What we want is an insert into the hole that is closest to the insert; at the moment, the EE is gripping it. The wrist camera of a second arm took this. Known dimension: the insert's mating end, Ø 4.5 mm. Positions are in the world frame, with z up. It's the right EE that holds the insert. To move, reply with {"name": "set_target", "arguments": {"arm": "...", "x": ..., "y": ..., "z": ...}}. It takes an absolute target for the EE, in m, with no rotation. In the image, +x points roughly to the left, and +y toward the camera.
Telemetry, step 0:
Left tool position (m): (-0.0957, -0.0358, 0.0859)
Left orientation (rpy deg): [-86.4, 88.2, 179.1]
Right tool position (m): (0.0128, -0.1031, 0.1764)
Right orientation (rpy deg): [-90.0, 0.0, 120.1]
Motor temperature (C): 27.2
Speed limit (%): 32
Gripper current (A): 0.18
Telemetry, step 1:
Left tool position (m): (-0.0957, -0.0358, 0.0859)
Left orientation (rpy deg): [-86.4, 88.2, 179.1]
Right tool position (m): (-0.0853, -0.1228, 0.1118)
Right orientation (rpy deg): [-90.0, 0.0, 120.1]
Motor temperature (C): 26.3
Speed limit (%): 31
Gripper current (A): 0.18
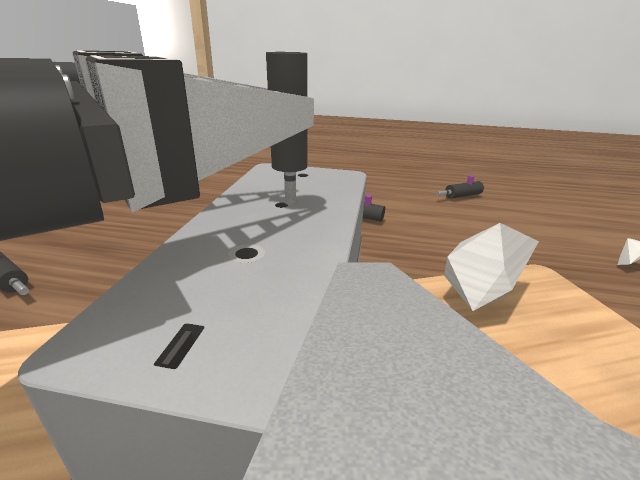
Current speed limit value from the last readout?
31%
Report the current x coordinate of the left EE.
-0.0957
